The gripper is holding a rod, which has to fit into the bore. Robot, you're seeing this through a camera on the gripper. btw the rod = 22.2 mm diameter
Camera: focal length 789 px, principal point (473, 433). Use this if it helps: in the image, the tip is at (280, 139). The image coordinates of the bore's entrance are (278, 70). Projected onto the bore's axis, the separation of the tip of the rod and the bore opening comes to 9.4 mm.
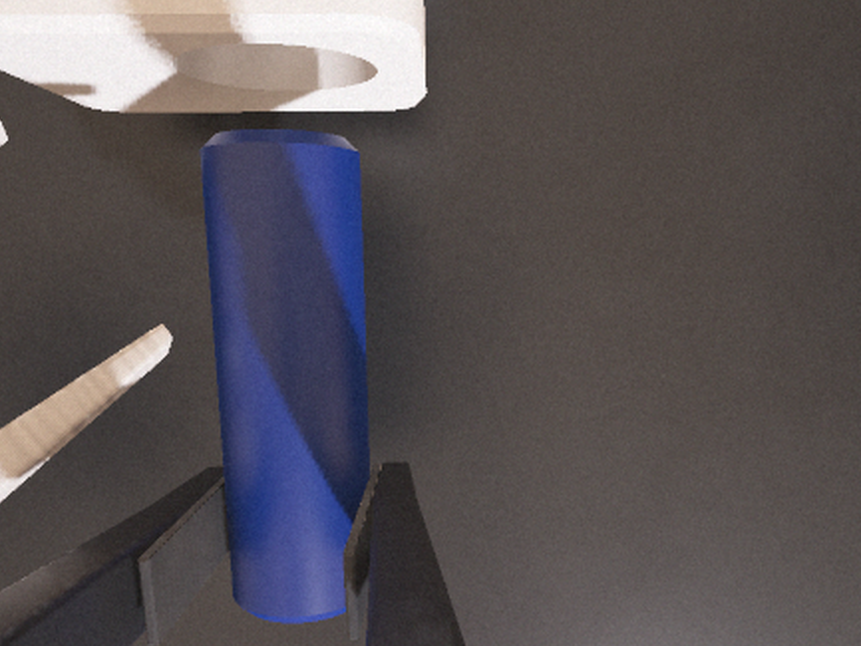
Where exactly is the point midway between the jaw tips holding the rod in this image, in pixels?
(309, 495)
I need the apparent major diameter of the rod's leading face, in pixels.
132 px
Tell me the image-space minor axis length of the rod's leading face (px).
19 px
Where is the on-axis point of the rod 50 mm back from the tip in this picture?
(298, 477)
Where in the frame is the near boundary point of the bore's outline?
(276, 43)
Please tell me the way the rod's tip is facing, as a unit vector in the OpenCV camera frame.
[0.00, -0.98, -0.22]
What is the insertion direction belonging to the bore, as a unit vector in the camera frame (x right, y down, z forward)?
[-0.01, -0.98, -0.21]
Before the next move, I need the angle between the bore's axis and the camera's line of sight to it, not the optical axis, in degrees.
78°
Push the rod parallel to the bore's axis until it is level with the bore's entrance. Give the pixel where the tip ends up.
(276, 68)
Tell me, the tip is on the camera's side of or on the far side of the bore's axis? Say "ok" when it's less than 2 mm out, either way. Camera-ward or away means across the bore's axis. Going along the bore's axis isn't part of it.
ok
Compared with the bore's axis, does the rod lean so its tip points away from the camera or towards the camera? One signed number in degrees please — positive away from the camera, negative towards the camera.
0
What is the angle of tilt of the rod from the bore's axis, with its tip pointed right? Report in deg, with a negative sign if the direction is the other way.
1
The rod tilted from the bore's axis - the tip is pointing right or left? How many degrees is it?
Right, 1°
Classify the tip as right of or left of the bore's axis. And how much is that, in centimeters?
Left, 0.02 cm
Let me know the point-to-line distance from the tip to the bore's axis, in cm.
0.10 cm
